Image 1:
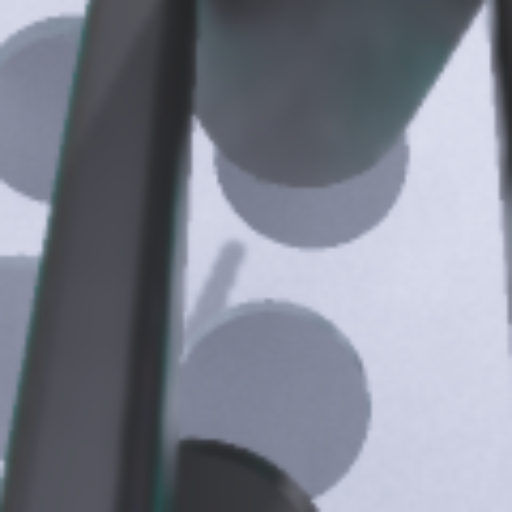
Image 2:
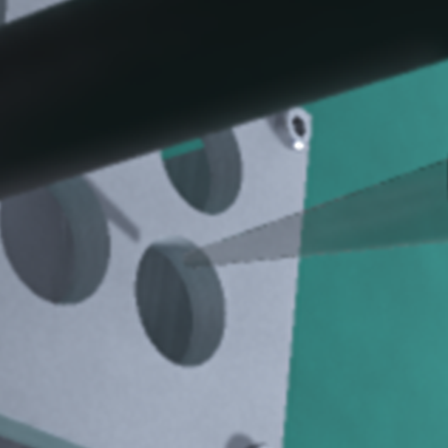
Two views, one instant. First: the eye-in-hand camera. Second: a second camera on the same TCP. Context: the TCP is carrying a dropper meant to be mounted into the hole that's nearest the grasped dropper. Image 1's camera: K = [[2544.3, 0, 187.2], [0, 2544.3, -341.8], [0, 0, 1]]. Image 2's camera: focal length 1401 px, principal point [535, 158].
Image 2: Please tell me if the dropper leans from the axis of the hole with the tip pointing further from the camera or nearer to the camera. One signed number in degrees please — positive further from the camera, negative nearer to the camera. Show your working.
If it were straight, the dropper would be seen about 52° from end-on
It's seen about 46° from end-on
Its back end leans 52 - 46 = 6° nearer to the camera, so its tip points further from the camera
Answer: 6

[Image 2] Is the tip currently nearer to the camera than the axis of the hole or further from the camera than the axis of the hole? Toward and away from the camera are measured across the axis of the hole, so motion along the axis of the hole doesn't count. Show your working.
Image 2: tip at [187, 260], hole at [182, 300]
Image 1: tip at [265, 174], hole at [311, 151]
Let g be the gap along the axis, d the offset away from image 2's camera, and s the offset downward in image 2
s ≈ -4.7 mm
In image 2 it looks 1.8 mm out along the axis: 0.78 g + 0.63 d + 0.01 s = 1.8
In image 1 it looks -2.2 mm out along the axis: 0.24 g + 0.88 d + 0.41 s = -2.2
Solving: g = 3.4 mm, d = -1.2 mm
Answer: nearer

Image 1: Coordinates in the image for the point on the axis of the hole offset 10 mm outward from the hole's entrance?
[312, 122]

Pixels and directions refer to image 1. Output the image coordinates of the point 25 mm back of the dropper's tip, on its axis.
[284, 123]

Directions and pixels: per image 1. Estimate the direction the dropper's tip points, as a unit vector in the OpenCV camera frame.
[-0.03, 0.35, 0.94]

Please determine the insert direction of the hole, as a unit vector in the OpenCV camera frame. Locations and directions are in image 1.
[0.03, 0.42, 0.91]

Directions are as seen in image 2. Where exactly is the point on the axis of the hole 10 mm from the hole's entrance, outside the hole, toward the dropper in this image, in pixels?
[244, 284]

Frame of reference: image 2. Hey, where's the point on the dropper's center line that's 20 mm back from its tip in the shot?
[309, 232]

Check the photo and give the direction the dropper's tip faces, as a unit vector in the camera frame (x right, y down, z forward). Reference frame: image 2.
[-0.85, 0.20, 0.49]

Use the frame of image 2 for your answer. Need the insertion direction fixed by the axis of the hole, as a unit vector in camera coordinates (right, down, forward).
[-0.88, 0.24, 0.41]

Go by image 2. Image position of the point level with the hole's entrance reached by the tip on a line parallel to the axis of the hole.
[167, 266]

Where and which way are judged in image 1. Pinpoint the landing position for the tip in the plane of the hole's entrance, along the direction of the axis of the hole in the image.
[266, 183]

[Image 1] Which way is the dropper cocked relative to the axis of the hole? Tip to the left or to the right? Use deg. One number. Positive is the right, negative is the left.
-4

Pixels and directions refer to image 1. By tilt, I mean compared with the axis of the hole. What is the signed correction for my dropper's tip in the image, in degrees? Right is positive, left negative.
4°
